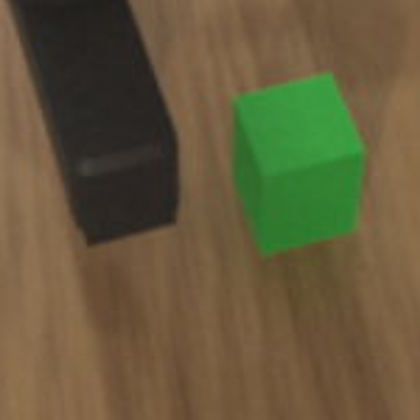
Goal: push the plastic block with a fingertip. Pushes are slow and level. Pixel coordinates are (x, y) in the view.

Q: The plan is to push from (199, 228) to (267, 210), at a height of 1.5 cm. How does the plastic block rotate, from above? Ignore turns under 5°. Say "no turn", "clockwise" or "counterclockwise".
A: counterclockwise
